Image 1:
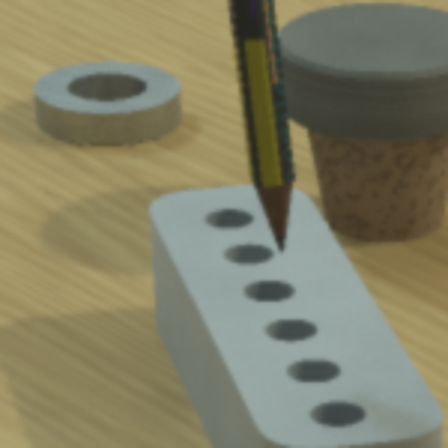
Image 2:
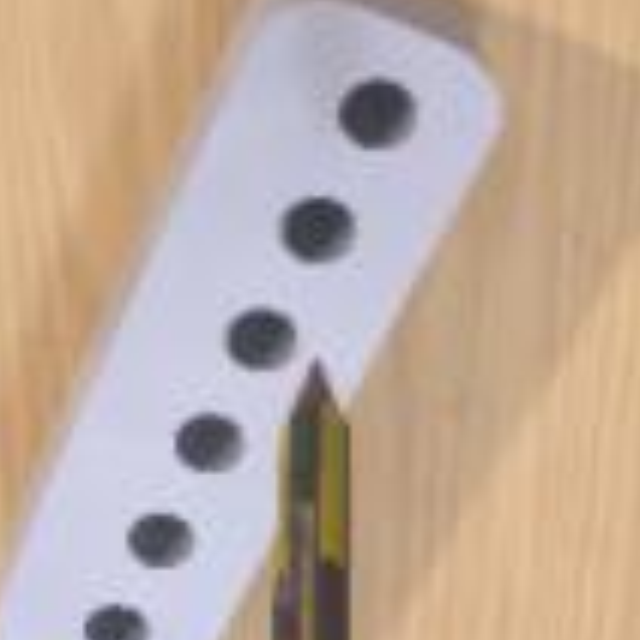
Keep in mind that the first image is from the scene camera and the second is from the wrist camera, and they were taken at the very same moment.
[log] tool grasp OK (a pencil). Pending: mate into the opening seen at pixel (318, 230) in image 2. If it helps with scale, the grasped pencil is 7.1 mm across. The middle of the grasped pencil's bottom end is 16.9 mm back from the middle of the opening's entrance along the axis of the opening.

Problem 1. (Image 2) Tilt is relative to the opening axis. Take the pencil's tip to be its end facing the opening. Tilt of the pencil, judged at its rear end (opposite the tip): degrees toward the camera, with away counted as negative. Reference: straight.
-11.0°
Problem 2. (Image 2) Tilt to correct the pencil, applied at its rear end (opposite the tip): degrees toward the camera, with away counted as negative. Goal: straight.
11.0°
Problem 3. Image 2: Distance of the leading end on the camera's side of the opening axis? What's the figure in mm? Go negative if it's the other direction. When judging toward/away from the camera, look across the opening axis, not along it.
-7.8
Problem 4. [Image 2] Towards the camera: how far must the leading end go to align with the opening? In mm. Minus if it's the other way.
7.8
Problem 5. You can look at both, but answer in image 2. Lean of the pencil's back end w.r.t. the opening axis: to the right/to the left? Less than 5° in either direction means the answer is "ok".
ok
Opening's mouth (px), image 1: (313, 371)
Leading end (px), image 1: (281, 251)
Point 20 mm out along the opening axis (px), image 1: (310, 249)
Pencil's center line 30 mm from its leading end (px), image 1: (257, 51)
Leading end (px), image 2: (316, 361)
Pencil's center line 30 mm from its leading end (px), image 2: (312, 563)
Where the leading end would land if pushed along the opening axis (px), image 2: (313, 292)
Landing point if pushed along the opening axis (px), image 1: (285, 352)
